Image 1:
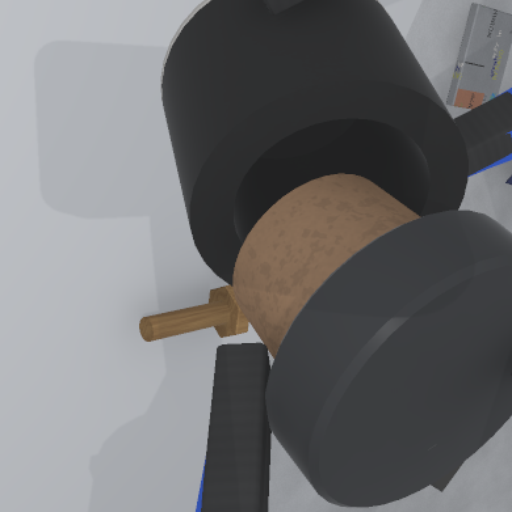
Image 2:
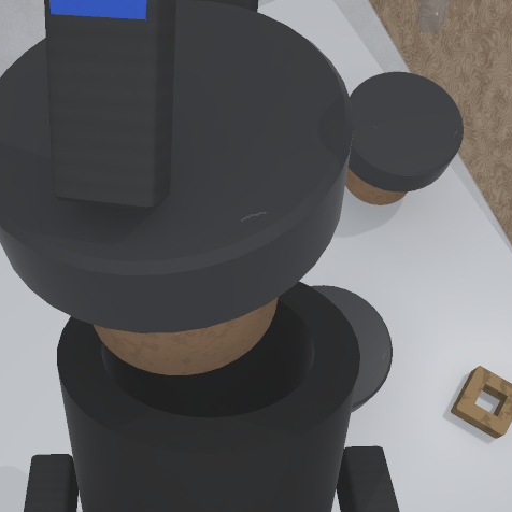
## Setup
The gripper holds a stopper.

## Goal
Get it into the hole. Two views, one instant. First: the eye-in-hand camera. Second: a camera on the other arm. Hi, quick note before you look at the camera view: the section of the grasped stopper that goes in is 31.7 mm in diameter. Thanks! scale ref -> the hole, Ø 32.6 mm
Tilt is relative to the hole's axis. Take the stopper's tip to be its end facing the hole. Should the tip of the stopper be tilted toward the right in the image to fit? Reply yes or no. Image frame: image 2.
no
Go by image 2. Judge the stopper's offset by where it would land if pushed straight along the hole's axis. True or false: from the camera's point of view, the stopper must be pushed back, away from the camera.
False
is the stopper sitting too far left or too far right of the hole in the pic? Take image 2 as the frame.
too far left
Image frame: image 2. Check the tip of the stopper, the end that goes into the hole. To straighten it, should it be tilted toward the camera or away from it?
Toward the camera
